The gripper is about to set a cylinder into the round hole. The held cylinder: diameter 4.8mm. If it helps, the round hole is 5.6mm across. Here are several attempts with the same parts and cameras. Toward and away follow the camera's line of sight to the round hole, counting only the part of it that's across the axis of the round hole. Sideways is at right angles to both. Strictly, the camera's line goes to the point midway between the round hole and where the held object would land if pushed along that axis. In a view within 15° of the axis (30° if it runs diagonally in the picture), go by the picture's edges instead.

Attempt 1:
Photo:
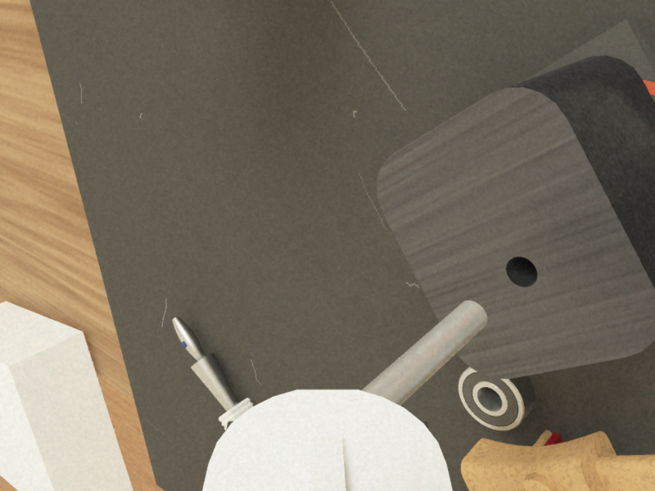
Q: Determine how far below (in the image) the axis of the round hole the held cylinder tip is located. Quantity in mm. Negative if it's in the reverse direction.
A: 0.3

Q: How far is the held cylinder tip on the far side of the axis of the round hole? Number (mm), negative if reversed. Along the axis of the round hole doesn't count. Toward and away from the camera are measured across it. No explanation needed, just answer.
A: -0.1

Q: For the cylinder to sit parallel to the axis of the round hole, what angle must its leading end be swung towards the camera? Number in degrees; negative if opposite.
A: -8

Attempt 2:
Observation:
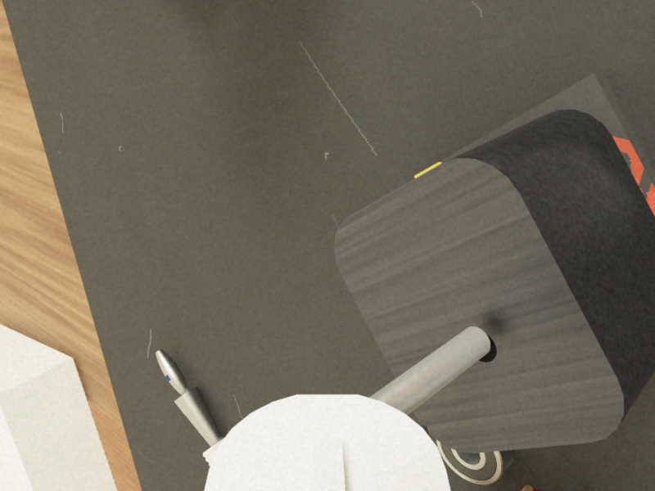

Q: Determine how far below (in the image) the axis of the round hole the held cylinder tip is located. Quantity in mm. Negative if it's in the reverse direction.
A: -1.0

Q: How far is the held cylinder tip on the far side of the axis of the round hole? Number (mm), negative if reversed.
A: -3.0

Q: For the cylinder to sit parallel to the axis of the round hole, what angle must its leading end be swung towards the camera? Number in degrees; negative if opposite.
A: -3
